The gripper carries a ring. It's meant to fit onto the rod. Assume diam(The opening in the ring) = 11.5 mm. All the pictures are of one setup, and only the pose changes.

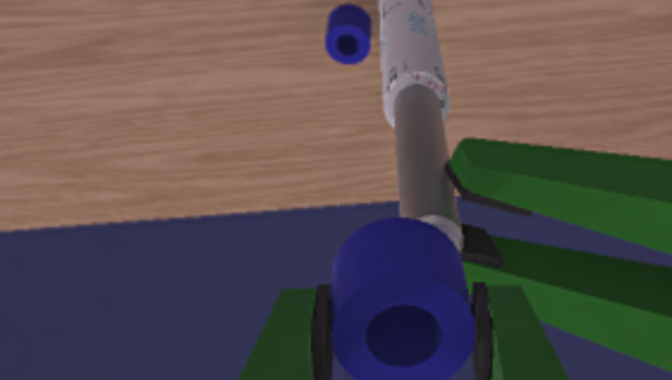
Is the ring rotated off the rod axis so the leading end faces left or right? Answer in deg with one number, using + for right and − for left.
-1.4

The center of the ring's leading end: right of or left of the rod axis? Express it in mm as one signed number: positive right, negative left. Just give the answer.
-6.3

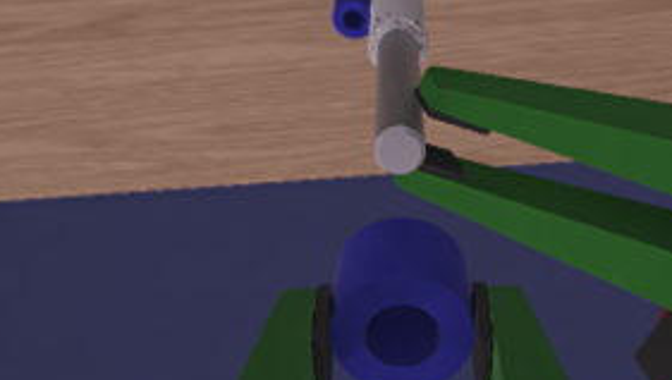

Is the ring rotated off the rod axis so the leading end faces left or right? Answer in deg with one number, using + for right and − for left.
0.0

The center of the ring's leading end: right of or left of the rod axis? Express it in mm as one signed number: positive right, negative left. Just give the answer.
0.0
